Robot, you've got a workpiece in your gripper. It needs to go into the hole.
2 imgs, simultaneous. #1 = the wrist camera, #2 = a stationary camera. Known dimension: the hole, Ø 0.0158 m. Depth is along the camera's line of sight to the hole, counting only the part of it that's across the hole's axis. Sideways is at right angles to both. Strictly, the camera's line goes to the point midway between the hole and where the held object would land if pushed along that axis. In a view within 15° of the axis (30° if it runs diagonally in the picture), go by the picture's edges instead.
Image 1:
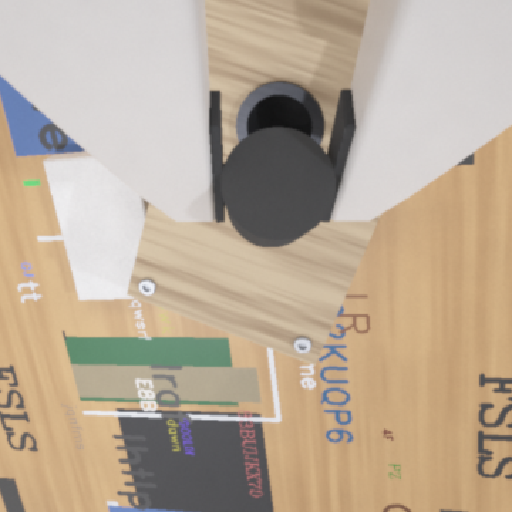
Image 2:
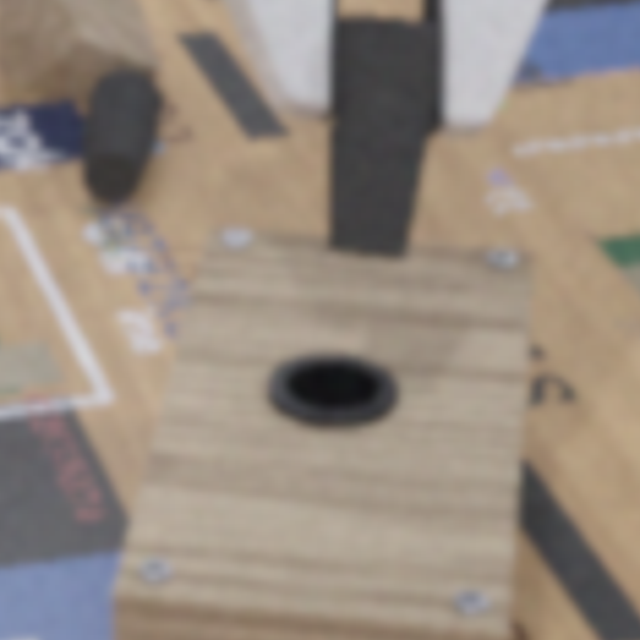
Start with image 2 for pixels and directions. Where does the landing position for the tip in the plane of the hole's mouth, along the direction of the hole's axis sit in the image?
(359, 420)
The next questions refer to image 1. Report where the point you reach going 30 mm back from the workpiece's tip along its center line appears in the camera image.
(275, 190)
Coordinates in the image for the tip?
(266, 217)
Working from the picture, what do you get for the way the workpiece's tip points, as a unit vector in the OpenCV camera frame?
[0.02, 0.11, 0.99]
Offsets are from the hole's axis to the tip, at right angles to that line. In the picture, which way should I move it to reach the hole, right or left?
left
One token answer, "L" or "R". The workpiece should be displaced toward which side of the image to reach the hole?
L
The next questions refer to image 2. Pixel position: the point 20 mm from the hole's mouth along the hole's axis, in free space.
(337, 277)
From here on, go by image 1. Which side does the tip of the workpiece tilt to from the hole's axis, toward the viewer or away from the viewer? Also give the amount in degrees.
Away, 31 deg
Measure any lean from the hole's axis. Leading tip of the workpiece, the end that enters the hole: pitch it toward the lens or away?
Toward the lens
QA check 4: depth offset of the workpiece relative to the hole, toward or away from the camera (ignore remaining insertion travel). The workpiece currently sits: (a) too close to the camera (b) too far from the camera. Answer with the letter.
b
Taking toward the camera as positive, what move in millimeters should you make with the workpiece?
9.2 mm
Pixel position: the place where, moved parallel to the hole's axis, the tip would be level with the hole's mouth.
(286, 172)
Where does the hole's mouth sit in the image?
(279, 127)
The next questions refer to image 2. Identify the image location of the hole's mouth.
(332, 385)
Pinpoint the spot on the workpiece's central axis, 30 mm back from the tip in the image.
(386, 62)
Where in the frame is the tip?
(366, 254)
